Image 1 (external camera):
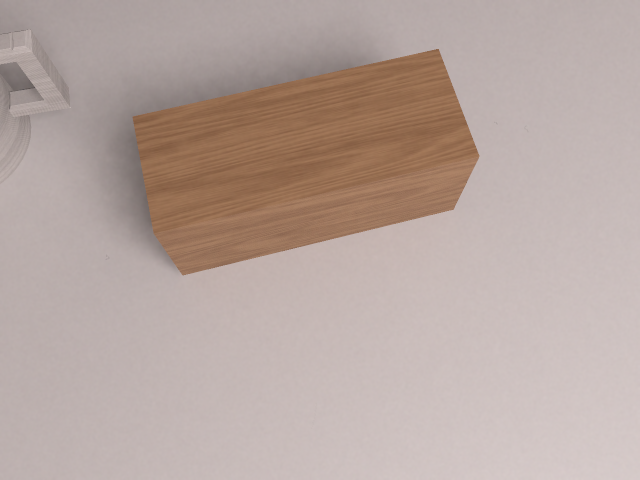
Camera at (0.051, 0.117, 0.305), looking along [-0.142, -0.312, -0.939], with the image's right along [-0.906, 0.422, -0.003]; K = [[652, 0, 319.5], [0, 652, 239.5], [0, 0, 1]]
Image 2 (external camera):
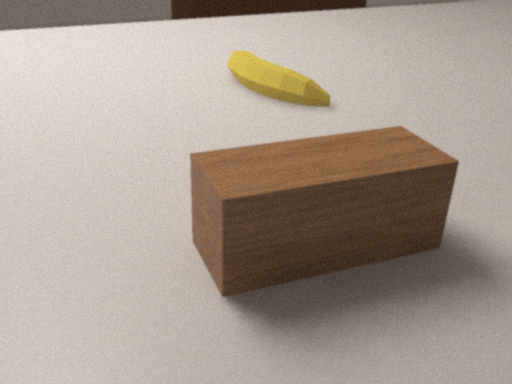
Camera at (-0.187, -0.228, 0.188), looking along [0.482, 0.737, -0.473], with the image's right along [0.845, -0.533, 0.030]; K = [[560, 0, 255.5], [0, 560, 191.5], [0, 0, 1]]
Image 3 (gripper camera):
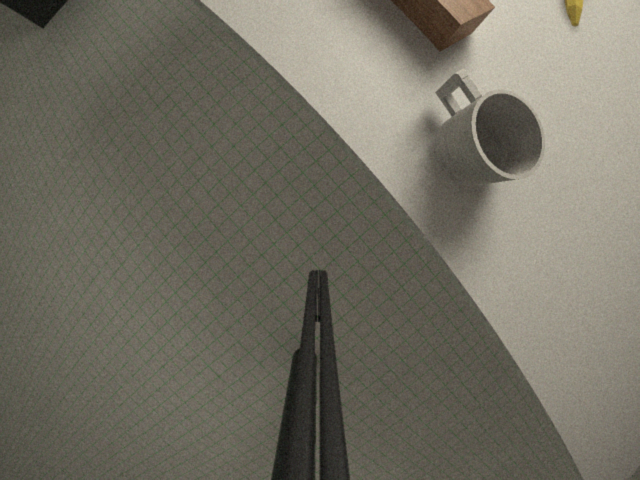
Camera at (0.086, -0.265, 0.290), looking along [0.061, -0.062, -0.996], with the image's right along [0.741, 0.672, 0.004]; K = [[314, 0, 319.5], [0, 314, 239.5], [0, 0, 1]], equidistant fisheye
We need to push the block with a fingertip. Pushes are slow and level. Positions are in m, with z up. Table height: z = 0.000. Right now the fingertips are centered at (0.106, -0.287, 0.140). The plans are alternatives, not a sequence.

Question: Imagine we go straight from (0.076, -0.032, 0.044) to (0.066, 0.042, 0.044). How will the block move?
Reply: It slides, and turns counterclockwise by about 10° (seen from above).

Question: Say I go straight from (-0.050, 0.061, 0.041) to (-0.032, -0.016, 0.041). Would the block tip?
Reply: No.

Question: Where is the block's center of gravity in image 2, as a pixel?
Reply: (320, 202)

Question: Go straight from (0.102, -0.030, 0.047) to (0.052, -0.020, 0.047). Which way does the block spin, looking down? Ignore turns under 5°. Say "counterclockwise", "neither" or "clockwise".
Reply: neither

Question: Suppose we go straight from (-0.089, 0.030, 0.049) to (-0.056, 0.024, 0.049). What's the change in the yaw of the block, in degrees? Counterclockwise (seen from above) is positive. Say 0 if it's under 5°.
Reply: 0

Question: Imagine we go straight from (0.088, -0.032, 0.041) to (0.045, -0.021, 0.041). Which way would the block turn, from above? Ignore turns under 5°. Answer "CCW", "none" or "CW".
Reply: none
